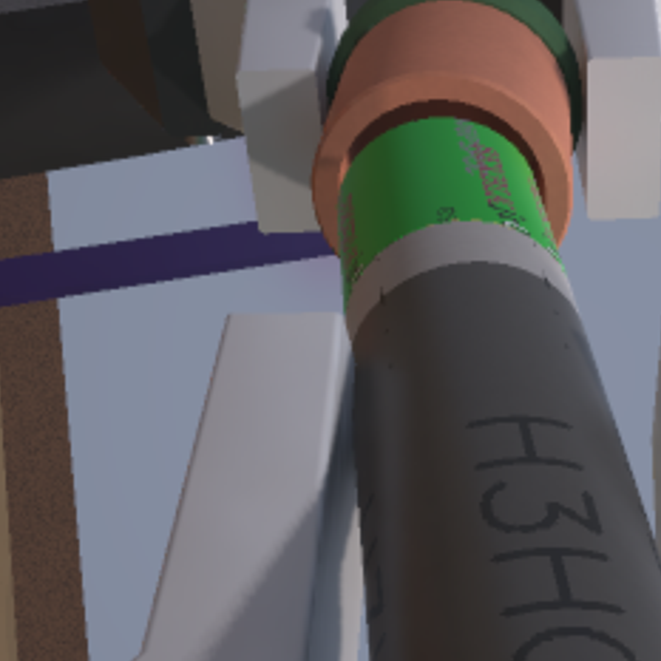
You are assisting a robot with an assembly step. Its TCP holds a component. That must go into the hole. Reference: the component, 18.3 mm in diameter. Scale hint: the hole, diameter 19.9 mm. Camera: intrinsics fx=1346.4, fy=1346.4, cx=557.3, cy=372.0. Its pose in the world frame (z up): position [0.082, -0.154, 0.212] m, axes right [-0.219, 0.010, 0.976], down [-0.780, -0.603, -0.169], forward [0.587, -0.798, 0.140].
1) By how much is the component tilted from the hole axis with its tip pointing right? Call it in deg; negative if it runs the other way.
-9
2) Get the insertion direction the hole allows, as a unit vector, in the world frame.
[0.92, -0.34, 0.20]
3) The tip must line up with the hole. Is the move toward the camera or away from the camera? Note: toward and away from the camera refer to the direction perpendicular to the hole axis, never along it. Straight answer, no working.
away
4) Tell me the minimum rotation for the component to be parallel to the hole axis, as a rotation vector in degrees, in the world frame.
[-3, -8, -3]
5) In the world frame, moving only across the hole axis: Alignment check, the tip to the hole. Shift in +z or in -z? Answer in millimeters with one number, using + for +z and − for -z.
-0.3
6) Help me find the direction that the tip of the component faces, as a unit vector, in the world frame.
[0.95, -0.30, 0.05]
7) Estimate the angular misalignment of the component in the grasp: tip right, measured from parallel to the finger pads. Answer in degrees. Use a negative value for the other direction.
-10
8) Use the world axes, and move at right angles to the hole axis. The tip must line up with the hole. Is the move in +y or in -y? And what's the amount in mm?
-y, 1.9 mm
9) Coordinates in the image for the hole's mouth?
[442, 197]
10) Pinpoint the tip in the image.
[438, 208]
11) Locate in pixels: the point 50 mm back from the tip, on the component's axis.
[516, 597]
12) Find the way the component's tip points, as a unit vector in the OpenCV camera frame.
[-0.17, -0.57, 0.80]
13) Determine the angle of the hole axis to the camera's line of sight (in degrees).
26°
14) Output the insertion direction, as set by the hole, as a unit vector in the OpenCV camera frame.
[-0.01, -0.55, 0.84]
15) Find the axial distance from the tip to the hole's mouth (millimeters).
6.5 mm
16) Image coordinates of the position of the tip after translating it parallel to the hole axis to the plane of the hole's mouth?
[442, 178]
